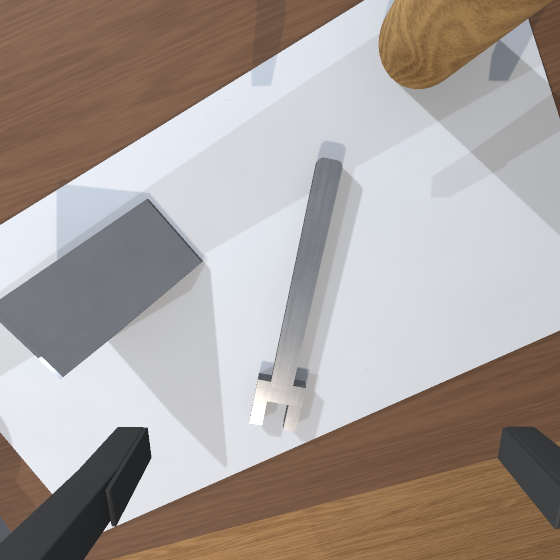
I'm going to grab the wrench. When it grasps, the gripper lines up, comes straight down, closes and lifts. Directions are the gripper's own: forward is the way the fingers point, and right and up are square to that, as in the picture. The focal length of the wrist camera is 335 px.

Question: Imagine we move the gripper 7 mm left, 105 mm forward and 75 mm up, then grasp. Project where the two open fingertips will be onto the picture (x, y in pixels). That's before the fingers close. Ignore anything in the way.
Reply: (198, 186) and (384, 184)

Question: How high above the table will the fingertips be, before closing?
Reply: 5 mm

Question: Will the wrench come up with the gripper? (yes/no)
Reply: yes

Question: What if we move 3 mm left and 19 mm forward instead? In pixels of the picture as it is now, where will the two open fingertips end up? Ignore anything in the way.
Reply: (163, 403) and (457, 403)

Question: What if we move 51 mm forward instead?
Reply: (195, 361) and (427, 360)

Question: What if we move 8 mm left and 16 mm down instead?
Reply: (129, 486) and (464, 487)

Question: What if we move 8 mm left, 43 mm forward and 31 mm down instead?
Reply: (177, 433) and (408, 433)
